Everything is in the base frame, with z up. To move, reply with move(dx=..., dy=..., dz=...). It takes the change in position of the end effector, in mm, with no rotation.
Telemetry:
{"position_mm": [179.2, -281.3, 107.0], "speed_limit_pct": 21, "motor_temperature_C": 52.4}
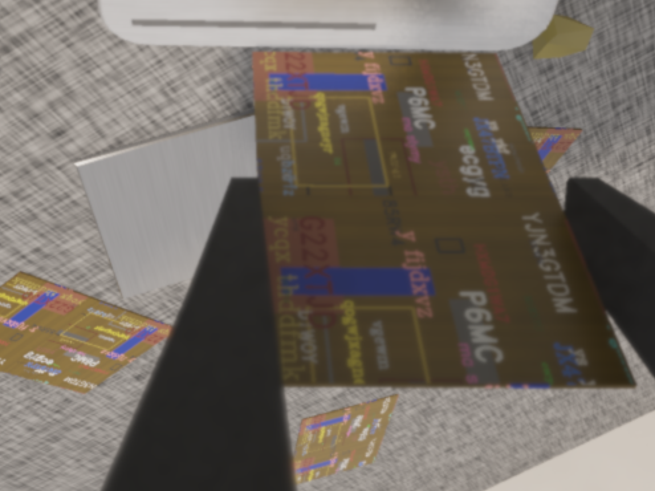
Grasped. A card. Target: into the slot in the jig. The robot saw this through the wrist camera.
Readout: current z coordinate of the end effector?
107.0 mm
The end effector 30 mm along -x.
move(dx=-30.0, dy=0.0, dz=0.0)
